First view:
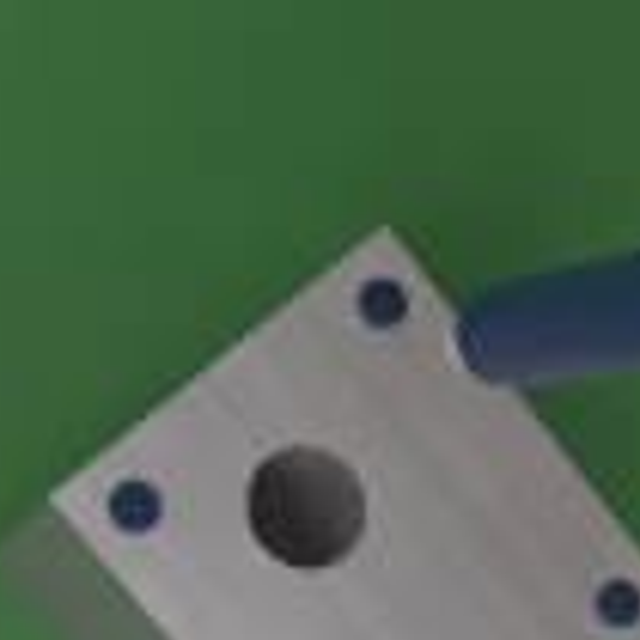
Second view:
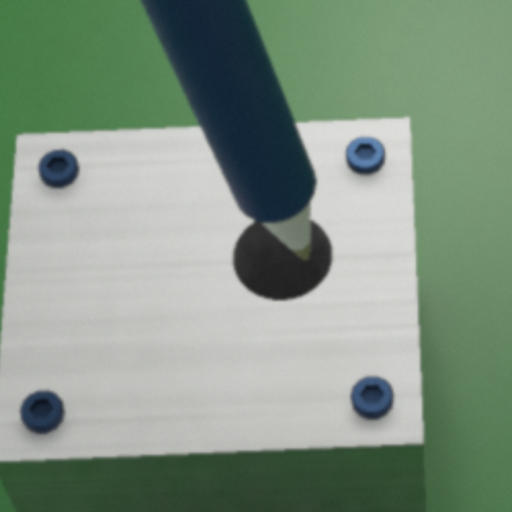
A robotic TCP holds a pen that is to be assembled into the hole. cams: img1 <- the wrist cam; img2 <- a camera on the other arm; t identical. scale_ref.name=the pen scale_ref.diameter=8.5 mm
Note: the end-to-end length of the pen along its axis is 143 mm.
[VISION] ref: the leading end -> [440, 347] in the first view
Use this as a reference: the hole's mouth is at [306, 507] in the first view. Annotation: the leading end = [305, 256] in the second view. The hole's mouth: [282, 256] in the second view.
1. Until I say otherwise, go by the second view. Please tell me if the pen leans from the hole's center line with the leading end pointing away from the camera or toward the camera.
Toward
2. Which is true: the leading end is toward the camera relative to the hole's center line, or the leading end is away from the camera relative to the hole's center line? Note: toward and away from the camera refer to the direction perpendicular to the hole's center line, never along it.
Toward
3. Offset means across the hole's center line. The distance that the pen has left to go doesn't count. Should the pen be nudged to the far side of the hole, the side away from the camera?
Yes
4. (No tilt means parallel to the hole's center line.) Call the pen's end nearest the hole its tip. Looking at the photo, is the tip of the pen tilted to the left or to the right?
To the right.
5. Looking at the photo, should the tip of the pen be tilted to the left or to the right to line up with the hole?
To the left.
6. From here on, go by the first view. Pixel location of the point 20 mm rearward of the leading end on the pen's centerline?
[533, 330]
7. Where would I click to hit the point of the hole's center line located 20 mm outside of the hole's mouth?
[366, 471]
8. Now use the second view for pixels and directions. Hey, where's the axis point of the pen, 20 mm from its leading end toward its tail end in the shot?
[260, 151]
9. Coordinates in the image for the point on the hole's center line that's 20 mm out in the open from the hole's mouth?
[268, 167]
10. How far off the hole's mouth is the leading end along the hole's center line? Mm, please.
22 mm
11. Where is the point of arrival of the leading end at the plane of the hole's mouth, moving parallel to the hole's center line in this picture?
[318, 347]
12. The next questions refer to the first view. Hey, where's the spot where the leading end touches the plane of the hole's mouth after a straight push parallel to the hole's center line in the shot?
[370, 397]
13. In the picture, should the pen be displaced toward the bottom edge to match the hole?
Yes
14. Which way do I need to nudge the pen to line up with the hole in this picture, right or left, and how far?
Left, 6 mm
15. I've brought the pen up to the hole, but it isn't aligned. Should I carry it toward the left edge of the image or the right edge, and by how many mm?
The left edge, 6 mm
